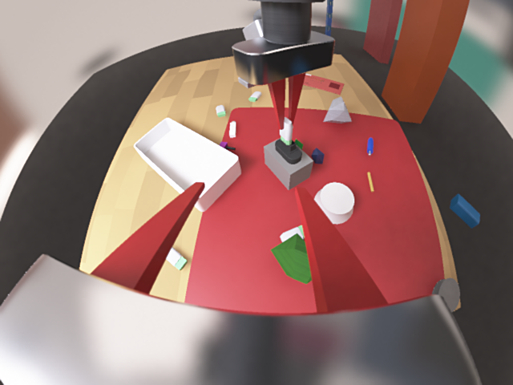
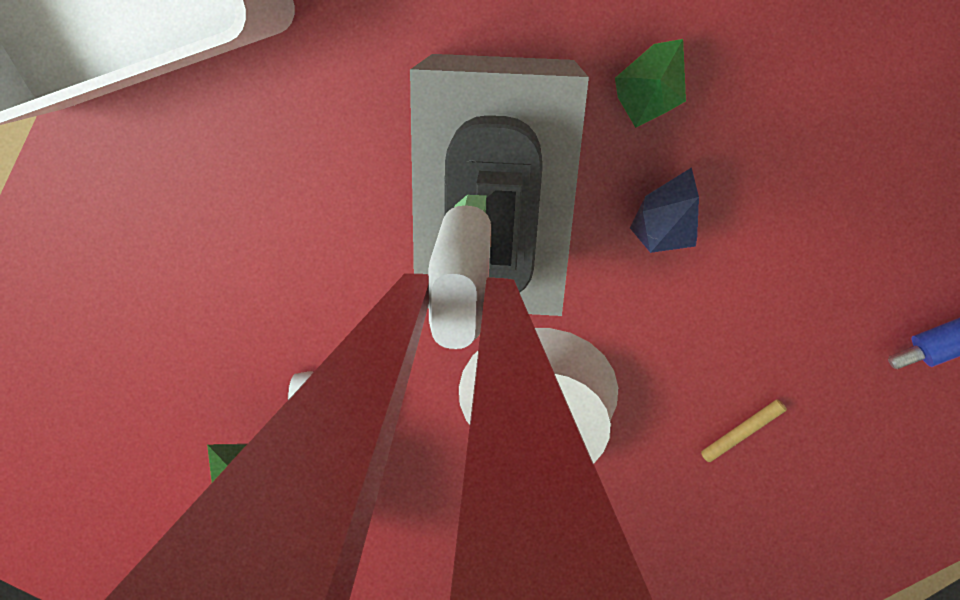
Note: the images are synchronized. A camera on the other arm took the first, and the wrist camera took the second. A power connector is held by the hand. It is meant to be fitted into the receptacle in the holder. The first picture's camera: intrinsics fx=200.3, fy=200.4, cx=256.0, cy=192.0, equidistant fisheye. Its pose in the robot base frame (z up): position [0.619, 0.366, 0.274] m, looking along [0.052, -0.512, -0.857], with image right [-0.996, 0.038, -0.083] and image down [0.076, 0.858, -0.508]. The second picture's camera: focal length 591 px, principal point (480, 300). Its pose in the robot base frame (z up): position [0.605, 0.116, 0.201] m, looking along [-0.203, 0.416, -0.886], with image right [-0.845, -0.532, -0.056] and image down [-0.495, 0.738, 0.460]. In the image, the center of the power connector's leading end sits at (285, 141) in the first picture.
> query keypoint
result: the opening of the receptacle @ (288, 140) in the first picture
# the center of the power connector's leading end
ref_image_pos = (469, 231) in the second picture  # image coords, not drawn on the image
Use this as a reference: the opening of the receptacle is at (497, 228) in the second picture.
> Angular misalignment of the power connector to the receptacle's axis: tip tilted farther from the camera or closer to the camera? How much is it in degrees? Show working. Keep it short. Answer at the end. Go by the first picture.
If it were straight, the power connector would be seen about 45° from end-on
It's seen about 44° from end-on
Its tail end leans 45 - 44 = 1° closer to the camera, so its tip points farther from the camera
So: 1° farther

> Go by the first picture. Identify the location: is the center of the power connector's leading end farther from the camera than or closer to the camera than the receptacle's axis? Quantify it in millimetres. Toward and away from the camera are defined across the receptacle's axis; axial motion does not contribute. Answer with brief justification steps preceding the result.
The first picture: tip at (285, 141), receptacle at (288, 140)
The second picture: tip at (469, 231), receptacle at (497, 228)
Let g be the gap along the axis, d the offset away from the first picture's camera, and s the offset to the right in the first picture
s ≈ -4.9 mm
In the first picture it looks -0.9 mm out along the axis: 0.71 g + 0.7 d + 0.01 s = -0.9
In the second picture it looks 1.1 mm out along the axis: 0.35 g - 0.74 d + 0.58 s = 1.1
Solving: g = 2.8 mm, d = -4.0 mm
So: 4.0 mm closer

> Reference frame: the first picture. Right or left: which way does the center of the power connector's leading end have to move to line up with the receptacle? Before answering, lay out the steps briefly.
Tip at (285, 141), receptacle at (288, 140)
Gap along the axis ≈ 2.8 mm
Pushed straight in, it lands at (285, 142)
Its miss has a component of 3.4 px left
Scale that way ≈ 0.69 px/mm
Offset = 3.4 / 0.69 = 4.9 mm
So: right

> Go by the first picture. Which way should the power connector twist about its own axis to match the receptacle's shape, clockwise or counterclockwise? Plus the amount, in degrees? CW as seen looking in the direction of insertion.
0°

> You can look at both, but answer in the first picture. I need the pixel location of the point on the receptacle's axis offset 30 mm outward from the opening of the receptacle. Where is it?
(289, 125)

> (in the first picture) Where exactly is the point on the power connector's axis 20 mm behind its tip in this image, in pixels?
(286, 131)

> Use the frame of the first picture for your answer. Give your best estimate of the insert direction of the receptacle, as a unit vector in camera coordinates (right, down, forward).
[0.08, 0.51, 0.86]

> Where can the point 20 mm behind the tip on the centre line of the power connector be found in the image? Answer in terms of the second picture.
(462, 268)

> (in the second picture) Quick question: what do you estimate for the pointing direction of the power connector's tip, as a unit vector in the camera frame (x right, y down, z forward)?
[0.06, -0.48, 0.88]

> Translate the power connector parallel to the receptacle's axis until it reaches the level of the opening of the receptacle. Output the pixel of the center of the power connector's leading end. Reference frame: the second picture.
(470, 227)
